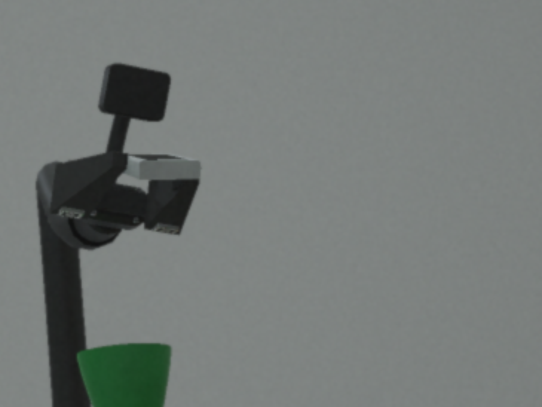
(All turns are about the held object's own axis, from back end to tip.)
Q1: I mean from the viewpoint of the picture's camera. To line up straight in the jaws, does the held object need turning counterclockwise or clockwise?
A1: clockwise
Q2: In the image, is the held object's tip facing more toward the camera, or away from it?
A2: toward
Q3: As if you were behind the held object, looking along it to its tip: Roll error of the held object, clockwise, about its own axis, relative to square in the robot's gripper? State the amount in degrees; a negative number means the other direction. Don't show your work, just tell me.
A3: 11
